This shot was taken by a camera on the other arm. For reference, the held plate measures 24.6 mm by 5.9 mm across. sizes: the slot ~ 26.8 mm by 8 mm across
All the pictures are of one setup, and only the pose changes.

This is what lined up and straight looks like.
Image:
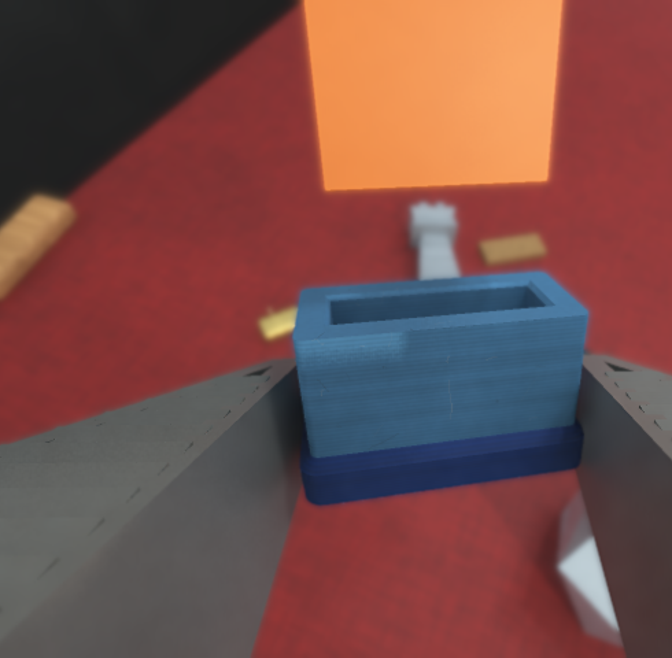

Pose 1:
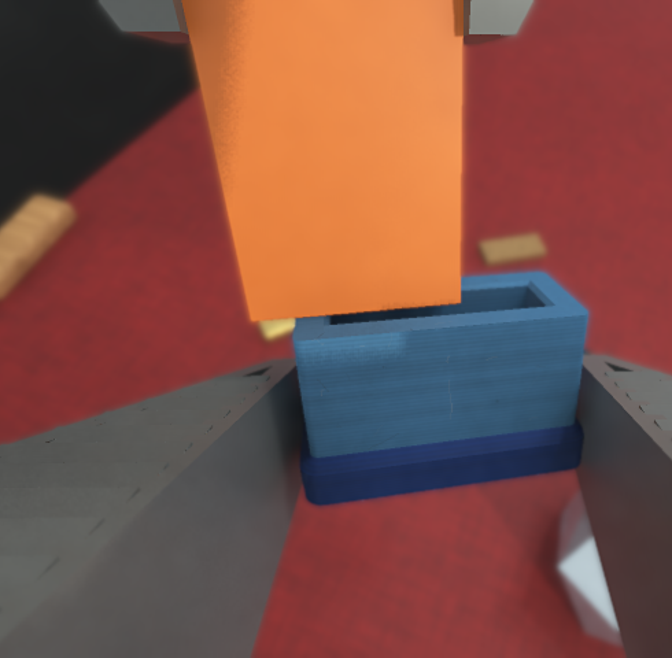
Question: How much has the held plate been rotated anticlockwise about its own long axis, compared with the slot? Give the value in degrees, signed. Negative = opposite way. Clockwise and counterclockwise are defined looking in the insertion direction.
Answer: 0

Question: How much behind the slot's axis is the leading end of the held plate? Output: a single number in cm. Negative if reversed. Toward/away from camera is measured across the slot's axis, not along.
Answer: -0.05

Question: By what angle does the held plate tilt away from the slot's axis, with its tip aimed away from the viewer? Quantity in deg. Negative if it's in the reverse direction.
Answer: 2

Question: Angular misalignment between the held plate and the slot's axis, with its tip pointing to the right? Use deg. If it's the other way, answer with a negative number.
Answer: 0

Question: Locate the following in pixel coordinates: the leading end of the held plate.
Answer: (358, 303)

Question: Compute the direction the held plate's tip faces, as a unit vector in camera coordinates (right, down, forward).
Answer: [0.01, 0.88, 0.48]

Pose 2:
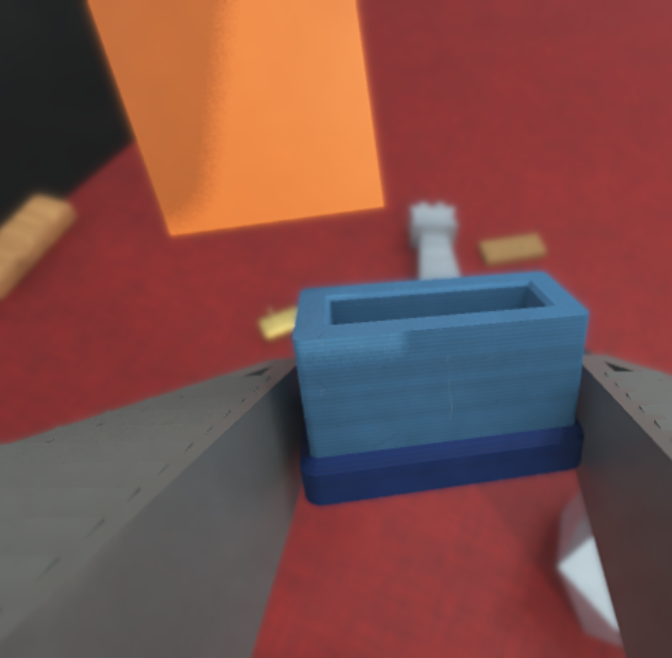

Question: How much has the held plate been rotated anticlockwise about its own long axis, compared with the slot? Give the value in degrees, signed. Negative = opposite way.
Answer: 1

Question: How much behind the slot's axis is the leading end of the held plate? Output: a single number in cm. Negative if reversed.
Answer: 0.60

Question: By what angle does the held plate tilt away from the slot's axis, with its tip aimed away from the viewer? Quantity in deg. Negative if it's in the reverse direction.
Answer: 2

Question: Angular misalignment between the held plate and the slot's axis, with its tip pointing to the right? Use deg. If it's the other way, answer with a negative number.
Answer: 5

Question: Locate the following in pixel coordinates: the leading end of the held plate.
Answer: (282, 216)

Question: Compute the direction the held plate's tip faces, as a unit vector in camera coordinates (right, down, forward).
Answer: [0.08, 0.88, 0.48]

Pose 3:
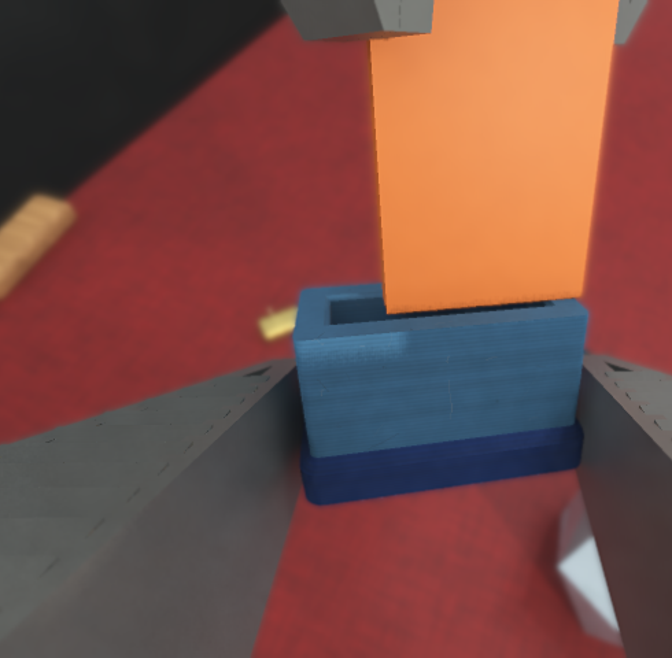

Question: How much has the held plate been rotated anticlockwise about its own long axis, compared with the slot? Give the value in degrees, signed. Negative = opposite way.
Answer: 0

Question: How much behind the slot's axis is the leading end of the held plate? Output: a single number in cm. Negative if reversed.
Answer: 0.07

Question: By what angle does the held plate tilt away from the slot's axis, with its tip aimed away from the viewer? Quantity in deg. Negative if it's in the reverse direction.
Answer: 0

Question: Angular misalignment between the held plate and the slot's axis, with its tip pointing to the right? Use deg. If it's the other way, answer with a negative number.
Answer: 0

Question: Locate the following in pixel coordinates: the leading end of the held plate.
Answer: (481, 297)

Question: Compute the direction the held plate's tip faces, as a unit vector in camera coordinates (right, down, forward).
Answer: [0.01, 0.90, 0.44]

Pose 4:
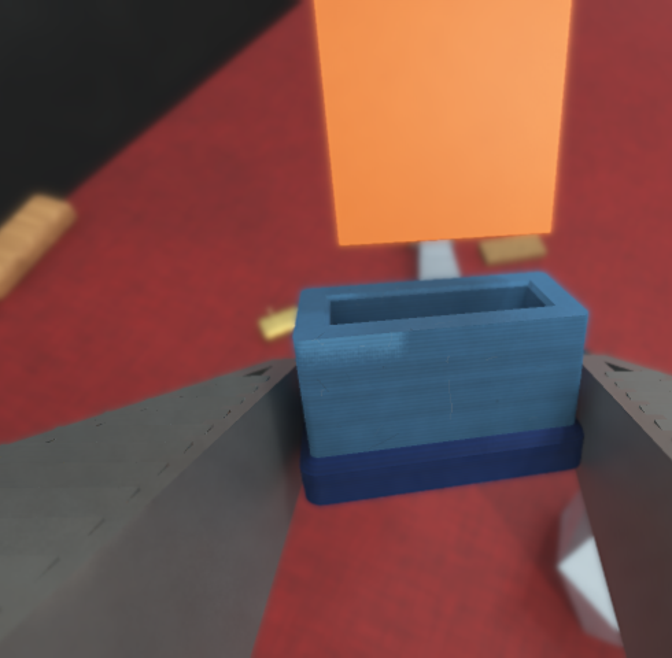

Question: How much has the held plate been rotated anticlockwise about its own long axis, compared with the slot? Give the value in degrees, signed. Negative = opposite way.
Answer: 0

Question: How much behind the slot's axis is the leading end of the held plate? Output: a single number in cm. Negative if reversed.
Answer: 0.00

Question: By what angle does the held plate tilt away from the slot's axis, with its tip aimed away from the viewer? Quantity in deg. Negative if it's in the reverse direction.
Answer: 0

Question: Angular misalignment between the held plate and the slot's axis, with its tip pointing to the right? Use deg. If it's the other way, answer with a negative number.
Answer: 0

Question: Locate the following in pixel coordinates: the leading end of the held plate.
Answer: (443, 233)

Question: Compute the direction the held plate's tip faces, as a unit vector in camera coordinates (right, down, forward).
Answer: [0.01, 0.90, 0.44]
